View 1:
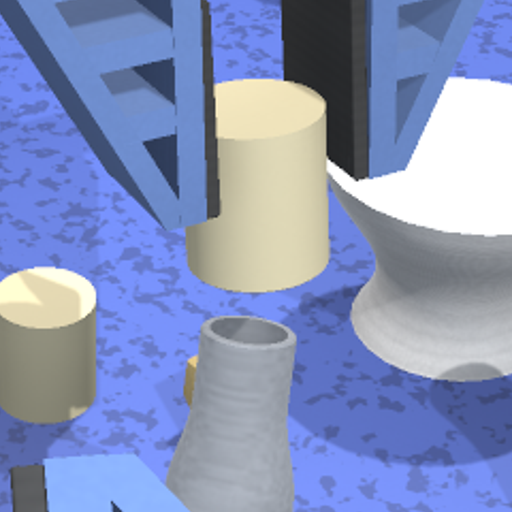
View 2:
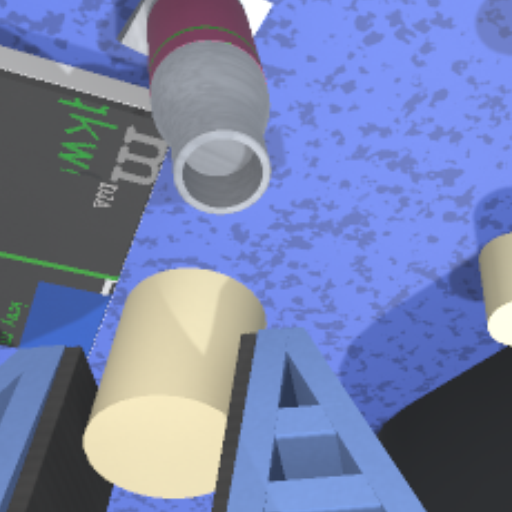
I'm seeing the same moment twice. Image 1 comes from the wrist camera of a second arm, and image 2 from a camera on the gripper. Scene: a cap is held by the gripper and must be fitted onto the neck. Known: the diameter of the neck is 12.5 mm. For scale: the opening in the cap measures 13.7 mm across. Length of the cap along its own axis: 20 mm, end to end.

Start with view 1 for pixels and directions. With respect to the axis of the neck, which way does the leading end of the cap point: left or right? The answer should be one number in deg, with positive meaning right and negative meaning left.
8
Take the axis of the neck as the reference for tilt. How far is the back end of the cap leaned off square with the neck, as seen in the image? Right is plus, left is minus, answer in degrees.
-8°
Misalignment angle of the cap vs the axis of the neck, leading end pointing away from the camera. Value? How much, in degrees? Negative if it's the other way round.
12
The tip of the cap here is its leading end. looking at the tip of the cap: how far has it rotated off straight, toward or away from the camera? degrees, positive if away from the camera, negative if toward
+12°
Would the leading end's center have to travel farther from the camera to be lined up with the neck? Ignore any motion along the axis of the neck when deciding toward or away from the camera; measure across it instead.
yes
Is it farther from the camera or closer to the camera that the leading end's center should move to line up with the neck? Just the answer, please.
farther
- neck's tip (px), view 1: (249,330)
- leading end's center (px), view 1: (258,259)
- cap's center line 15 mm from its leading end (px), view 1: (253,147)
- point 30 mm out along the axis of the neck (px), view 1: (276,106)
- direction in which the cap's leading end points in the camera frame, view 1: [0.08, 0.89, 0.45]
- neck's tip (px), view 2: (223,174)
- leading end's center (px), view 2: (196,318)
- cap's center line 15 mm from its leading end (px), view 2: (175,412)
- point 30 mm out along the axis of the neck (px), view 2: (244,303)
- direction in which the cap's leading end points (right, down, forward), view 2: [-0.08, -0.60, 0.80]
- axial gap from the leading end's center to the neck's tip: 13.8 mm
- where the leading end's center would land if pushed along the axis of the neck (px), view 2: (190,259)
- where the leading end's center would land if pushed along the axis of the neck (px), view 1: (244,366)
